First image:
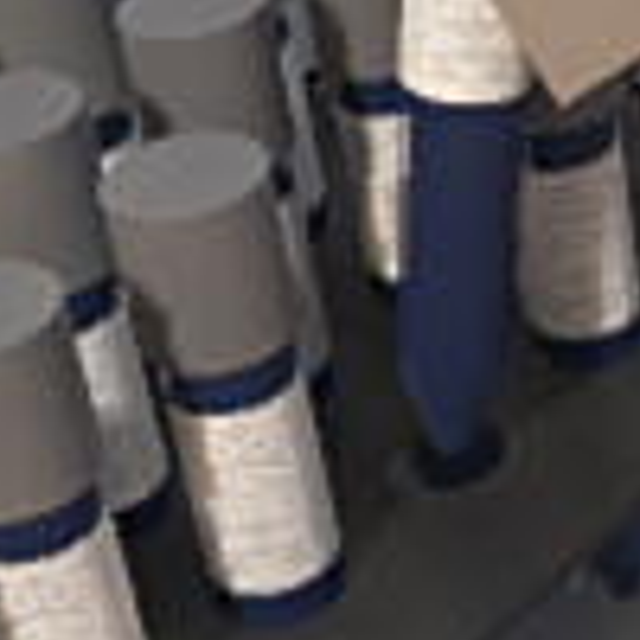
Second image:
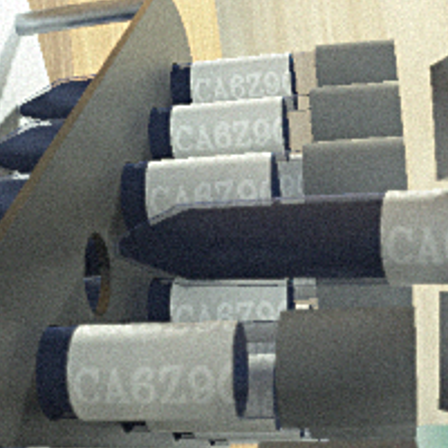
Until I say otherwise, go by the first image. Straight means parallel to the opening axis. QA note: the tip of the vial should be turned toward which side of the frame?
Right

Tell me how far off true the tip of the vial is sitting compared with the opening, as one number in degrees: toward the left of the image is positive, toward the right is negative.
10.6°

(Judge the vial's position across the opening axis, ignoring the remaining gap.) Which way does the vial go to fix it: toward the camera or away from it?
Away from the camera, 3.3 mm.

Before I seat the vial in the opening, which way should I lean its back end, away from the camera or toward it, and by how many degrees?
Toward the camera, by 3.2 degrees.
